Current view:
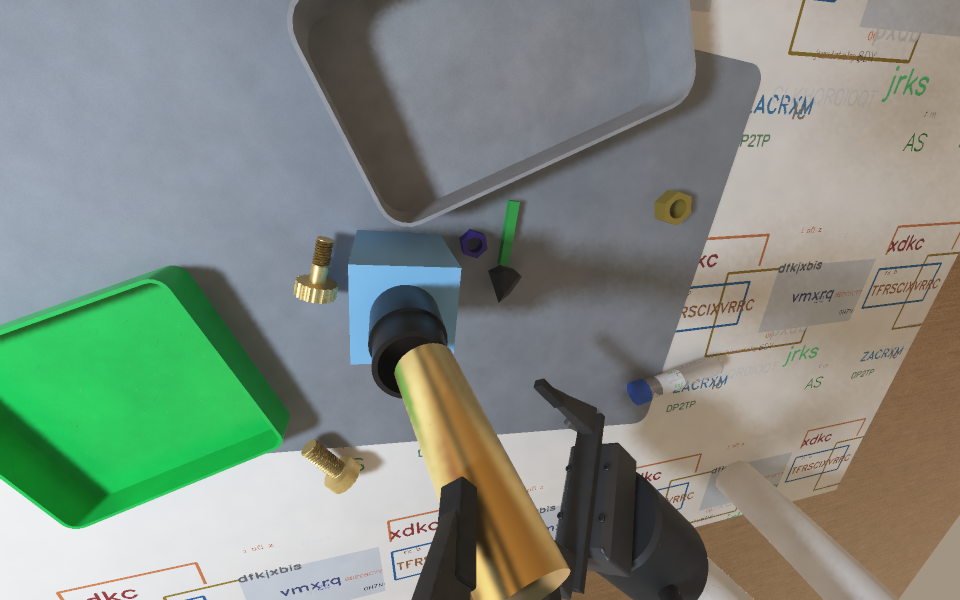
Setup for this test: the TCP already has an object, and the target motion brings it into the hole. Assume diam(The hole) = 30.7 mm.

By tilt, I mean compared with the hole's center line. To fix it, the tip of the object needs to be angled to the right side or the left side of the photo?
It needs to be angled to the right side.
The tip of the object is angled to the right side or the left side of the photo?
It is angled to the left side.
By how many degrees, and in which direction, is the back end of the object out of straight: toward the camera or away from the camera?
15°, away from the camera
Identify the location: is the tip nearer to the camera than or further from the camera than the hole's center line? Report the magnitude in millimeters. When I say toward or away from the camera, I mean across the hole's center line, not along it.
Nearer, 3.1 mm
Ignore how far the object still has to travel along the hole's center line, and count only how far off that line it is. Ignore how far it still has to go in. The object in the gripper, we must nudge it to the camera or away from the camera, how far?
Away from the camera, 3.1 mm.
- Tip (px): (424,366)
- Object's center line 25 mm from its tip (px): (444,411)
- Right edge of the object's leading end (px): (453,357)
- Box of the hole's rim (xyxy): [377, 336, 445, 394]
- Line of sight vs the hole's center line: 33 degrees
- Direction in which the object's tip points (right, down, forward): [-0.41, -0.56, 0.72]
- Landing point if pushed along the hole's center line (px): (423,358)
